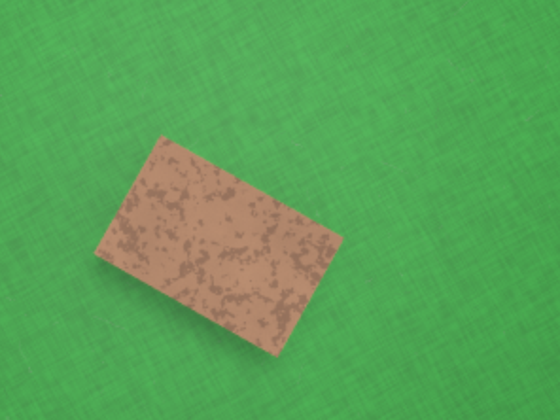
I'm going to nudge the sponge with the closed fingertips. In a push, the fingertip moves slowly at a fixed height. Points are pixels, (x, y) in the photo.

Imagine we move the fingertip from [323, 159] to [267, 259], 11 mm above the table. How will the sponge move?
It slides, and turns clockwise by about 25° (seen from above).
